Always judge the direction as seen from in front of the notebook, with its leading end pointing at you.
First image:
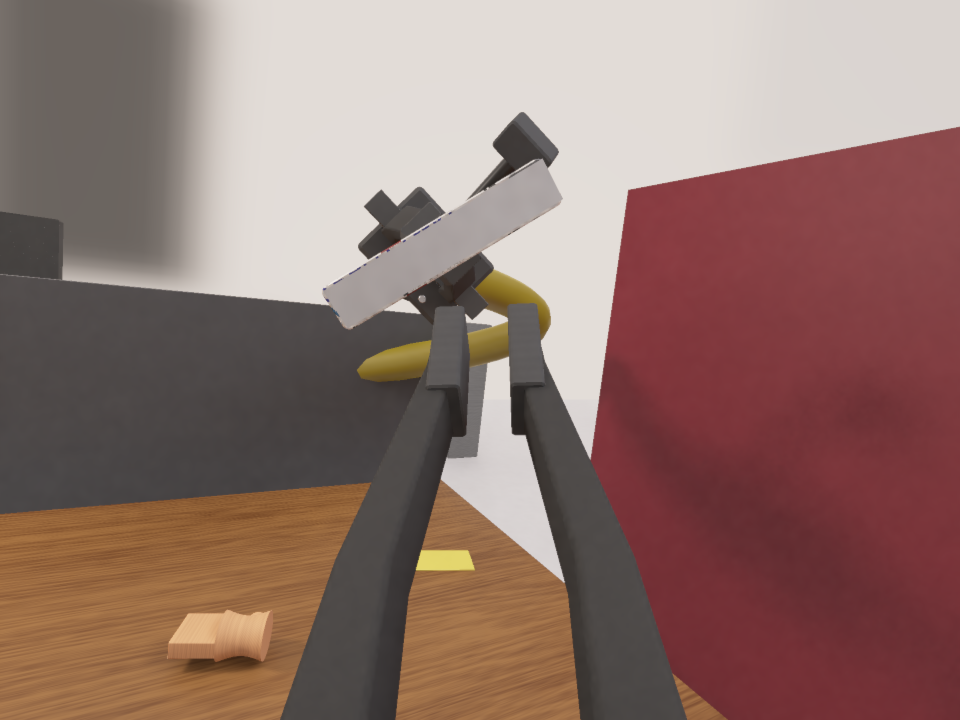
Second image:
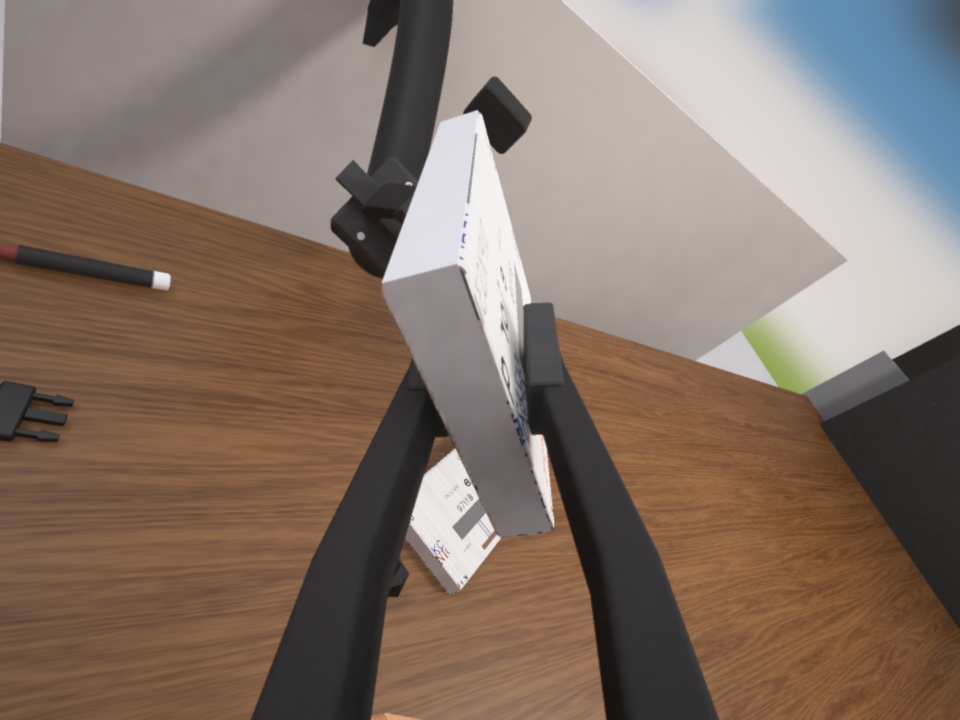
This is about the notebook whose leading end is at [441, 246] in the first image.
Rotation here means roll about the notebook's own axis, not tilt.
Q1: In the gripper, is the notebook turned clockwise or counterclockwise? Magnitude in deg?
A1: 12.9° clockwise
